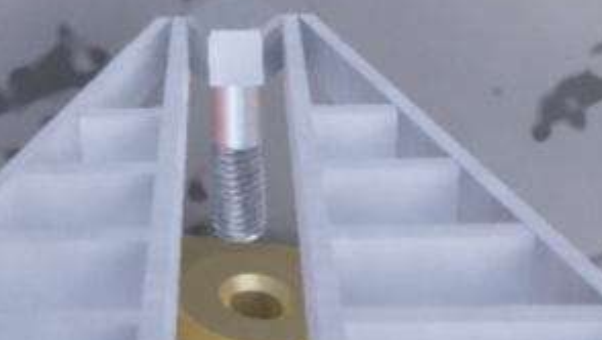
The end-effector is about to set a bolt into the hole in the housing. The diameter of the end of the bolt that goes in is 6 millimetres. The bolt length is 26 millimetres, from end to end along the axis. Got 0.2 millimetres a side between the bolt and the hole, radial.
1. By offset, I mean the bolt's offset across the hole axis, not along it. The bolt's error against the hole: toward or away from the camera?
Toward
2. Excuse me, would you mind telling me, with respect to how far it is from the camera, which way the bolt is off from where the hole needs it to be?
Too near the camera
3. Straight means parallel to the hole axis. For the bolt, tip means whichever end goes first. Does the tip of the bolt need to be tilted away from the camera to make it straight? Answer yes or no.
no
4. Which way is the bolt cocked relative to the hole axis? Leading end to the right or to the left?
right
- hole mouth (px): (257, 296)
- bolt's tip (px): (239, 227)
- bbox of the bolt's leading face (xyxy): [214, 213, 264, 242]
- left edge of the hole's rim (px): (230, 292)
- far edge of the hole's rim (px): (259, 281)
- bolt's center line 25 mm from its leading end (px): (235, 26)
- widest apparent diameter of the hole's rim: 55 px
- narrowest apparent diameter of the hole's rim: 31 px
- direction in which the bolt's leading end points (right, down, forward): [0.04, 0.92, 0.38]
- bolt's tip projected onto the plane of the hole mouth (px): (230, 296)
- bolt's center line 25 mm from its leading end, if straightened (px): (265, 20)
